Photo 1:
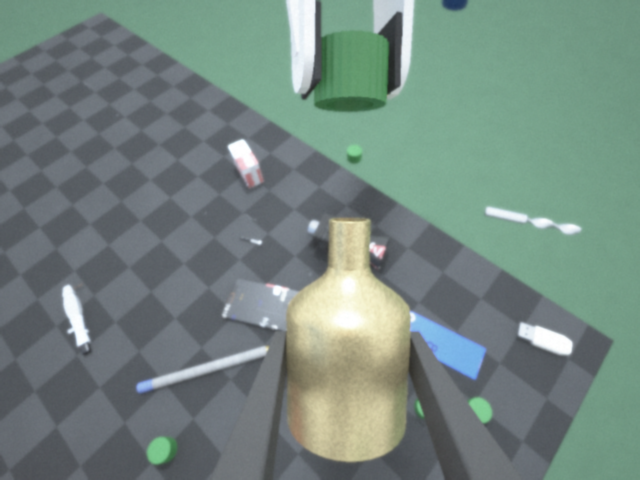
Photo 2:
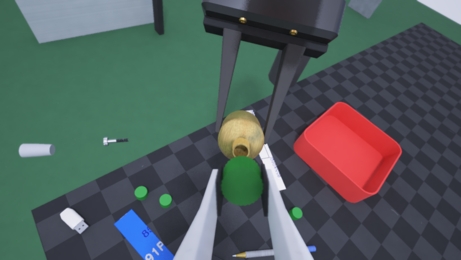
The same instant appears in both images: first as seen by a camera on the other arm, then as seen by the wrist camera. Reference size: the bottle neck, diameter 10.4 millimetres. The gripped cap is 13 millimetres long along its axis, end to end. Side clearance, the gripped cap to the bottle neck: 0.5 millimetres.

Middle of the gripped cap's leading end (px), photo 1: [349, 105]
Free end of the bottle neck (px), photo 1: [349, 219]
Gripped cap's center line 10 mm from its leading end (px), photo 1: [350, 60]
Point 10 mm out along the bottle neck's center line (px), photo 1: [350, 179]
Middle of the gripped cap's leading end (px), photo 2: [241, 173]
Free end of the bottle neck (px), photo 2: [241, 151]
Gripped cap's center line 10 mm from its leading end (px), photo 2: [241, 183]
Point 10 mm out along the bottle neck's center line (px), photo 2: [241, 158]
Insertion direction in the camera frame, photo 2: [0.05, -0.25, 0.97]
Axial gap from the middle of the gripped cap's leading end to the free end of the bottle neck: 27.6 mm
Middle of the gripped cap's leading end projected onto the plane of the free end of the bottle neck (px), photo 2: [241, 153]
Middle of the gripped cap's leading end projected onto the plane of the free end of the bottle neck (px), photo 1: [347, 219]

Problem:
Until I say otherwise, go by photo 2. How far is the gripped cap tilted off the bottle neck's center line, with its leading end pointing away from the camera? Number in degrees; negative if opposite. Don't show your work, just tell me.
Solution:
0

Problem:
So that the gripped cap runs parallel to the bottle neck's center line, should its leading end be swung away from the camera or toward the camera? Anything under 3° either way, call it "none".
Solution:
none
